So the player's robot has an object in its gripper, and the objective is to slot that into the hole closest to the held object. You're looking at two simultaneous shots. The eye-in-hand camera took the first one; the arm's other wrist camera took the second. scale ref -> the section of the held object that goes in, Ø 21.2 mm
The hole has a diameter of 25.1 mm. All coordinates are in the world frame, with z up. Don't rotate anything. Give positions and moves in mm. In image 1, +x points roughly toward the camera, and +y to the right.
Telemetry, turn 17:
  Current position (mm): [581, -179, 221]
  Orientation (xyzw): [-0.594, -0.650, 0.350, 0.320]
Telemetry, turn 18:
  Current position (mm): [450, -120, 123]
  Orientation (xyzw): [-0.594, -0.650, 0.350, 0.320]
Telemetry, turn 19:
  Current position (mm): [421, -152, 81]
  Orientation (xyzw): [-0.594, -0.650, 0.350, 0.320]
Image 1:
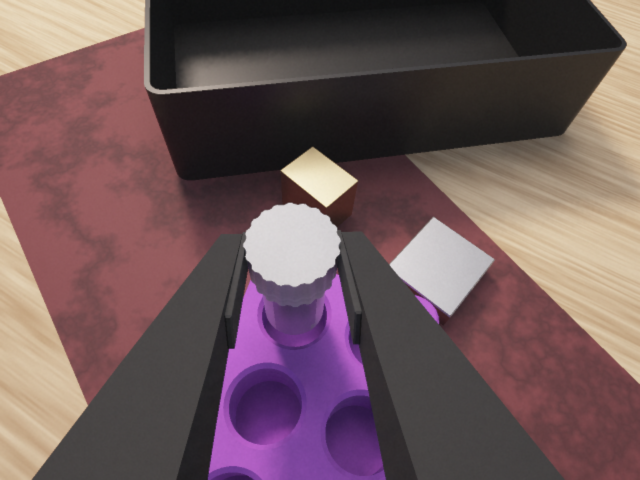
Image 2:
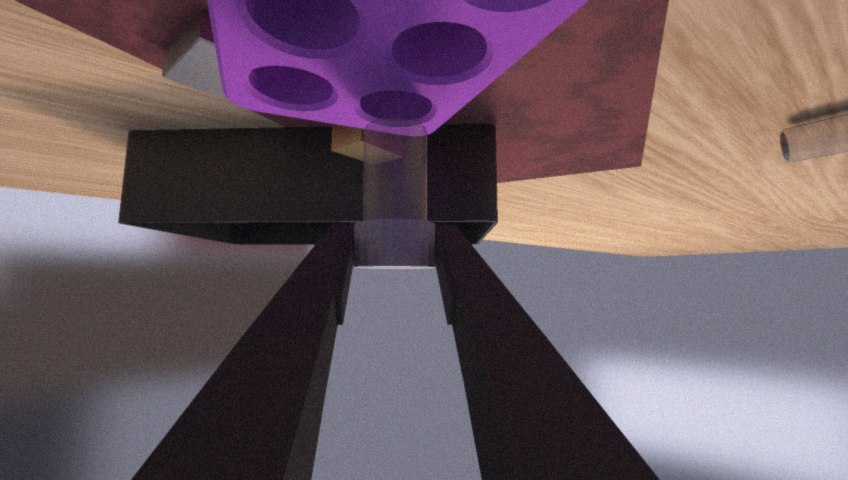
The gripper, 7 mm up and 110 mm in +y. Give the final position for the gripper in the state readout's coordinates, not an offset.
[421, -42, 88]
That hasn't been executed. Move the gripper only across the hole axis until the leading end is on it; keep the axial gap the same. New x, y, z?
[420, -152, 81]
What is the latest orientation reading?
[-0.594, -0.650, 0.350, 0.320]
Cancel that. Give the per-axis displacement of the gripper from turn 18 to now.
[-29, -32, -42]
